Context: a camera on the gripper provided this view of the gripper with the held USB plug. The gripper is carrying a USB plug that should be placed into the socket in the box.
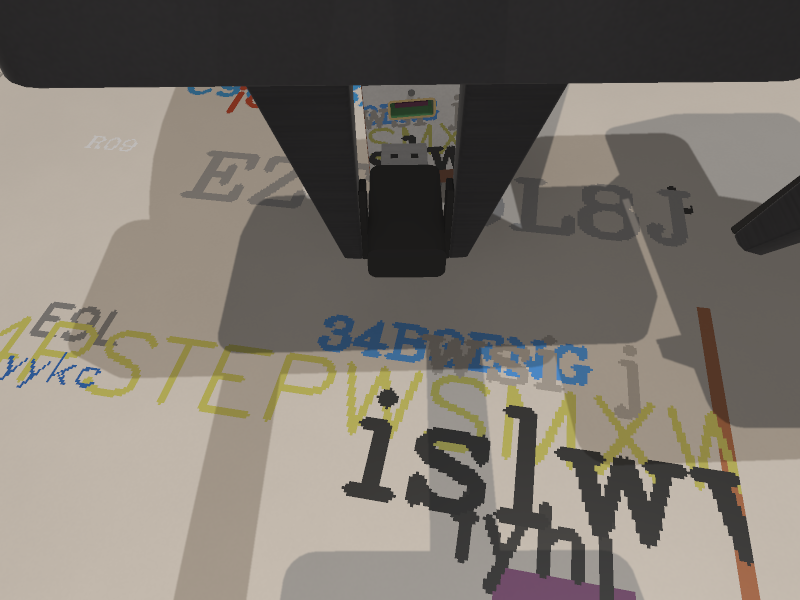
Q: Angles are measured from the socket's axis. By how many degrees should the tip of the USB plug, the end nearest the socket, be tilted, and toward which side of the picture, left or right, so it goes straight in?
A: 4° to the left
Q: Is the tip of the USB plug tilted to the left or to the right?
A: The tip is tilted to the right.
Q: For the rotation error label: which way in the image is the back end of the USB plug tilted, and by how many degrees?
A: Left, 4°
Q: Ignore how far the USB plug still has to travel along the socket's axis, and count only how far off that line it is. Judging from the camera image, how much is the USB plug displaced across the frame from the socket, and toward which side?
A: 4 mm toward the left
